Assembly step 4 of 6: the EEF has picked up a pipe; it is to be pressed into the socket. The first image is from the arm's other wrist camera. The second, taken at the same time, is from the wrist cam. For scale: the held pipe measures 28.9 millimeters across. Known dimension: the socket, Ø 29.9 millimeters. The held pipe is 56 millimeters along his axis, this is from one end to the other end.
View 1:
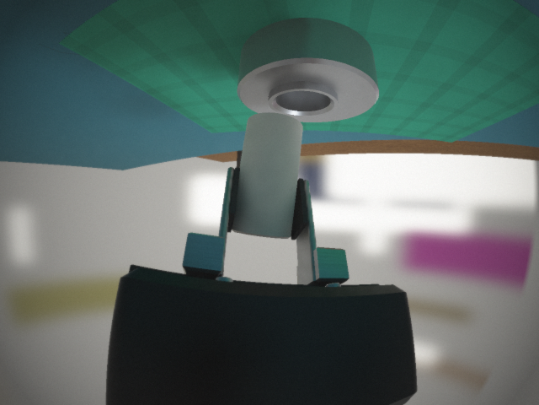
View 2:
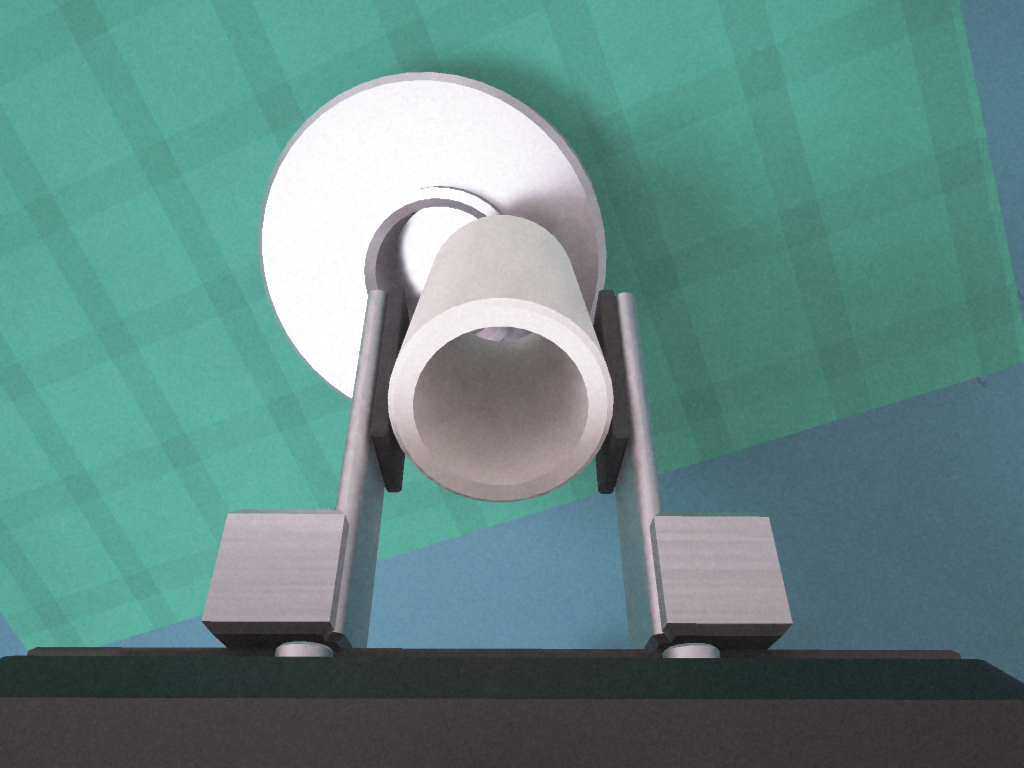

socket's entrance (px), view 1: (303, 104)
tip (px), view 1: (275, 125)
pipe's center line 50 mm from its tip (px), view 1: (262, 222)
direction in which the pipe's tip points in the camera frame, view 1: [0.13, -0.99, 0.08]
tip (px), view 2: (501, 288)
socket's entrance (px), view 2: (440, 278)
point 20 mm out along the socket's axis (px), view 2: (420, 297)
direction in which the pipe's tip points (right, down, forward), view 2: [-0.01, -0.40, 0.92]
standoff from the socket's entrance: 13.7 mm
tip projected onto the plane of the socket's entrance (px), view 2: (508, 275)
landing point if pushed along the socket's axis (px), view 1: (275, 101)

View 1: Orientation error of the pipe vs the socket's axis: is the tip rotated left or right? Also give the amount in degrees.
right, 5 degrees

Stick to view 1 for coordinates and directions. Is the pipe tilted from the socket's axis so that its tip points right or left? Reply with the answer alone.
right

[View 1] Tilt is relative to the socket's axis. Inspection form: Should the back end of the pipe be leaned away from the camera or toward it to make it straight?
The back end should be leaned 6° away from the camera.

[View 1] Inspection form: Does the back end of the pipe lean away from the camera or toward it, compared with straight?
The back end leans 6° toward the camera.

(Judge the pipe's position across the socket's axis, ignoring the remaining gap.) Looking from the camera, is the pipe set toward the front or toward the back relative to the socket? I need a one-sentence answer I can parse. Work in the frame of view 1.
It is set toward the front.

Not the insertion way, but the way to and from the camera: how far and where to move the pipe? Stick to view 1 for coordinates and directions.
3.3 mm farther from the camera
